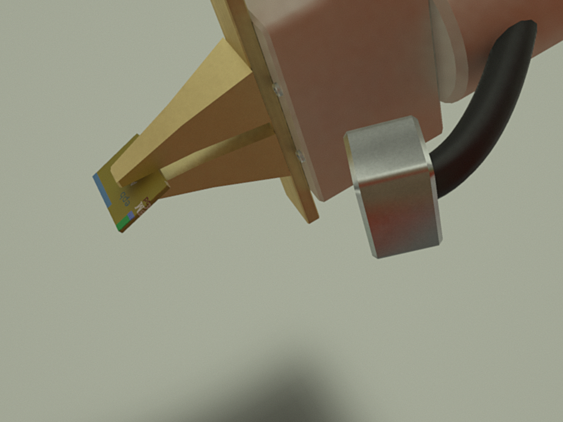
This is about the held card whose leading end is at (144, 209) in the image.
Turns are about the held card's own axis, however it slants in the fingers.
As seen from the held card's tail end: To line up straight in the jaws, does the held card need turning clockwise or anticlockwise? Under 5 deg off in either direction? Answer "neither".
anticlockwise
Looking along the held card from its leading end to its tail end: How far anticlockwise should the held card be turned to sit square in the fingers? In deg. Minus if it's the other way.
-19
